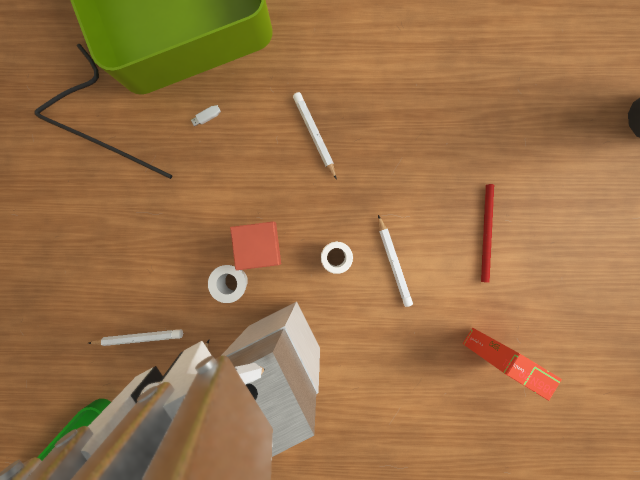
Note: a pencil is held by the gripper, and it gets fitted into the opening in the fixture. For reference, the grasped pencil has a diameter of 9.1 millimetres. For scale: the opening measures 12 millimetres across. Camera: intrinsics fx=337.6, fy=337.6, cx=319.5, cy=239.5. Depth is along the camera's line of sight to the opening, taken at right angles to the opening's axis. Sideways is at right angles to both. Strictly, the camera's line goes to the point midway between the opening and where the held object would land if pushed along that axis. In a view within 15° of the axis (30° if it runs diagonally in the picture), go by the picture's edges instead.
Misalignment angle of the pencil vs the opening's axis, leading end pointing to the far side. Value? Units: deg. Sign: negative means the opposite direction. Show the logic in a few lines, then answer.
Leading end at (264, 369)
30 mm back along its center line: (244, 374)
If it were straight, that would be at (252, 392)
The difference has a component of 10.8 px to the near side
At about 2.14 px/mm, that's 10.8 / 2.14 = 5.0 mm
Its tail end leans asin(5.0 / 30) = 10° that way, so its leading end points to the far side
Answer: 10

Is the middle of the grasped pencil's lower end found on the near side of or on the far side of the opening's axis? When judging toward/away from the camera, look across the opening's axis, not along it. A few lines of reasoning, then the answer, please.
Leading end at (264, 369), opening at (247, 393)
Gap along the axis ≈ 4.8 mm
Pushed straight in, it lands at (265, 366)
Its miss has a component of 32.9 px to the near side
Scale that way ≈ 1.76 px/mm
Offset = 32.9 / 1.76 = 18.7 mm
Answer: Near side

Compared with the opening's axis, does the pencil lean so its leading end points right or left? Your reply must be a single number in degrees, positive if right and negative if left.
14

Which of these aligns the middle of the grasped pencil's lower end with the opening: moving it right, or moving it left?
Left

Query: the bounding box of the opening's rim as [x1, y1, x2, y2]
[236, 383, 257, 404]

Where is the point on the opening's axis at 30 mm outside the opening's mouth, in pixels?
(233, 421)

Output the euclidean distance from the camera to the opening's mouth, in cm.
21.5 cm

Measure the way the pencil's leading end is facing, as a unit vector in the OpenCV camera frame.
[0.16, 0.28, 0.95]

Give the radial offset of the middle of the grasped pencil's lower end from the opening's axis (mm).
18.8 mm
